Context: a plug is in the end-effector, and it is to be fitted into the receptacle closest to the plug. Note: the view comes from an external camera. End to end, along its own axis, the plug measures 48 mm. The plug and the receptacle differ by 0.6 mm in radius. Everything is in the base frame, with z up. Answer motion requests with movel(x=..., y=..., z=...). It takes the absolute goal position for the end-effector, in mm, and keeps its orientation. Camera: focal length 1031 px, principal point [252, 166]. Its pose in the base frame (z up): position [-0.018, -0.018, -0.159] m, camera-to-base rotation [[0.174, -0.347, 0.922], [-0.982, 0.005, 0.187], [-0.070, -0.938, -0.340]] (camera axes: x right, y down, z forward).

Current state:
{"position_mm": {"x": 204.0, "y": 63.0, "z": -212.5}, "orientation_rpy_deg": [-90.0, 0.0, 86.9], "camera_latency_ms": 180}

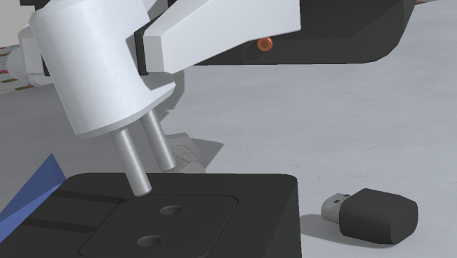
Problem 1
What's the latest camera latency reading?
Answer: 180 ms

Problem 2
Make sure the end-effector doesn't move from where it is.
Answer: movel(x=204.0, y=63.0, z=-212.5)

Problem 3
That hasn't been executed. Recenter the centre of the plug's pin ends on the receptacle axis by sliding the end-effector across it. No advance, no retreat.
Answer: movel(x=202.4, y=62.5, z=-212.5)
